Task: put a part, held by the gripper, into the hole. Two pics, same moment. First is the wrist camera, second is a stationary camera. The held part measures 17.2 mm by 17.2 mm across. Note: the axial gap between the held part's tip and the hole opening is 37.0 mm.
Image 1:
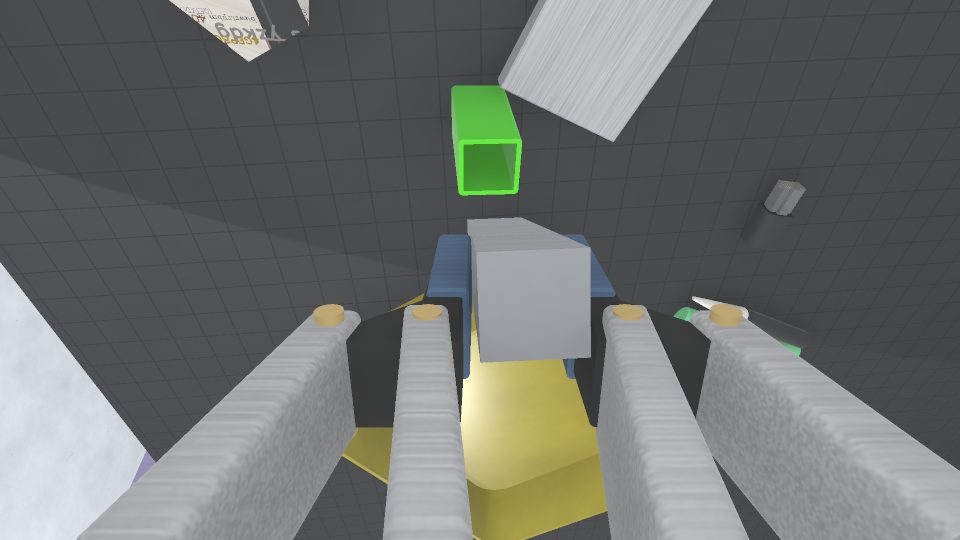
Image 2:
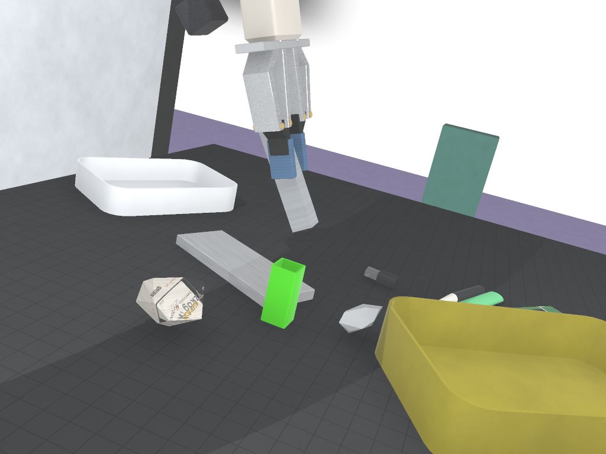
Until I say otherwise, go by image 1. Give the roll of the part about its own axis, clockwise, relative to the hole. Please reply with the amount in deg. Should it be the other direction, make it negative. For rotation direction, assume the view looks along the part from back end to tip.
-1
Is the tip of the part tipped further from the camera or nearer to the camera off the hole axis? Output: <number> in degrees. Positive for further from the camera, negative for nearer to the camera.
31
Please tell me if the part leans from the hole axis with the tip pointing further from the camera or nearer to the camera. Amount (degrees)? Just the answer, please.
further, 31 degrees
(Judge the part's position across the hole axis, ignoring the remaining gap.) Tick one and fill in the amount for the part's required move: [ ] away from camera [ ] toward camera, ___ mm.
Toward camera, 6.8 mm
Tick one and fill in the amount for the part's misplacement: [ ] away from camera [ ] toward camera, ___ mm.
Away from camera, 6.8 mm
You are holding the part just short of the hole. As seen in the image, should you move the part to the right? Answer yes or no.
Yes
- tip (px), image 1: (495, 245)
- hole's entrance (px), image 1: (489, 167)
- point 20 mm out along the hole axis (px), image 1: (495, 197)
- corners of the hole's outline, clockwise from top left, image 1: (463, 144), (517, 143), (513, 189), (463, 191)
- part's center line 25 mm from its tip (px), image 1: (501, 255)
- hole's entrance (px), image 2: (289, 265)
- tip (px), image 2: (305, 227)
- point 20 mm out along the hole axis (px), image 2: (293, 243)
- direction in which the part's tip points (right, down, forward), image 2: [0.32, 0.94, 0.15]
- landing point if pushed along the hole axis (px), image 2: (296, 268)
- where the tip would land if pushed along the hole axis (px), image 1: (484, 185)
